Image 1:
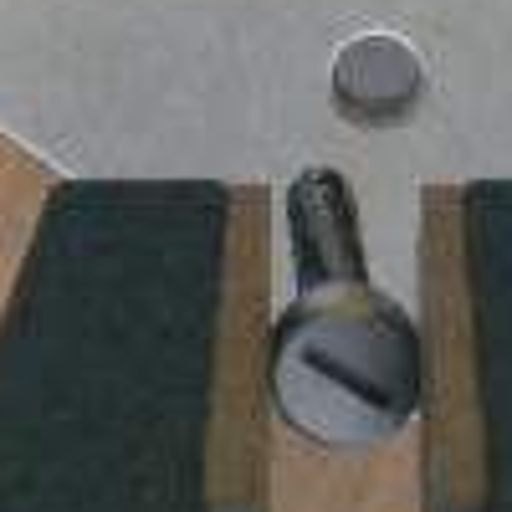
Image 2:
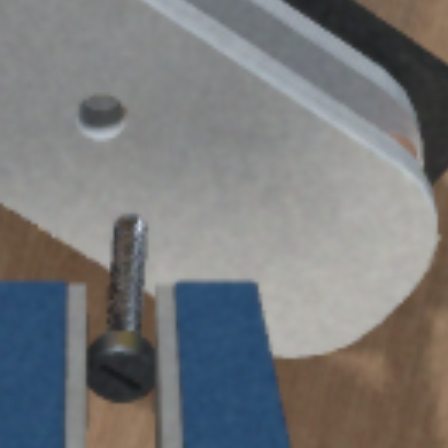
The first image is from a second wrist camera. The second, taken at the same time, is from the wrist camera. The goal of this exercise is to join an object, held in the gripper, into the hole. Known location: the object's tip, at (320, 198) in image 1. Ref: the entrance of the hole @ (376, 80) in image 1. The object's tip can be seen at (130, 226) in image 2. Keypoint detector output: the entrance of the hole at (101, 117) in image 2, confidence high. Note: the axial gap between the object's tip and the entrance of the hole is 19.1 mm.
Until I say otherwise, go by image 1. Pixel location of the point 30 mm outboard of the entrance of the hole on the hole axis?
(384, 259)
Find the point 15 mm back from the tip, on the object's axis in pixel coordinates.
(337, 313)
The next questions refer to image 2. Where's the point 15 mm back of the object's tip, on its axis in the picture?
(123, 325)
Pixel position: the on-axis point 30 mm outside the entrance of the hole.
(101, 305)
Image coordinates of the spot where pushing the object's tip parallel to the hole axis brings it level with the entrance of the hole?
(128, 112)
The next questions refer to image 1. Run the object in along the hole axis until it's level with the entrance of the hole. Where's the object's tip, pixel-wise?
(322, 90)
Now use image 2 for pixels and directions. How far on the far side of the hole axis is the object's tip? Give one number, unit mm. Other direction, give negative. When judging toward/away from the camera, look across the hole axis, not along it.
-0.5
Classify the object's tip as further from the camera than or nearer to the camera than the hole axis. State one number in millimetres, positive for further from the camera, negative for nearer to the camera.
-0.5
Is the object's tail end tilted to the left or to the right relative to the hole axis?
left
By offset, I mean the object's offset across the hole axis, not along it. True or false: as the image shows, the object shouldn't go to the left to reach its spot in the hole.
False
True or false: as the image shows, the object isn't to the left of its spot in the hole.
True
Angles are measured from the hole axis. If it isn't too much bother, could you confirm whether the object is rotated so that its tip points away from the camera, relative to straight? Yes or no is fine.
Yes
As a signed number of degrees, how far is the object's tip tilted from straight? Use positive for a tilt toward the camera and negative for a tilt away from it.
-2°
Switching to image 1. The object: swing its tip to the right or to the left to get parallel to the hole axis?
right
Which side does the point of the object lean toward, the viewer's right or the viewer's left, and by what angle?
The viewer's left, 3°
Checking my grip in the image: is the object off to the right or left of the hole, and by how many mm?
Left, 2.6 mm
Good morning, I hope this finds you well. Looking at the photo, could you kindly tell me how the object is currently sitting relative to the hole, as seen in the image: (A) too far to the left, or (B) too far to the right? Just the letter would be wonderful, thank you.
A
